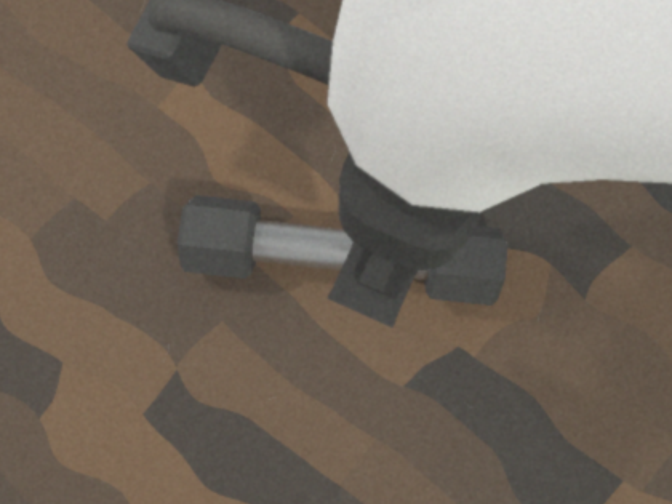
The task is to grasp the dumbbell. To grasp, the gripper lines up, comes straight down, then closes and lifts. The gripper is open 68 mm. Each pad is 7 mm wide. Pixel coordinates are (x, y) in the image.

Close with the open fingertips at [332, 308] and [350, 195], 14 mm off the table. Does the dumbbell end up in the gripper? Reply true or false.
true
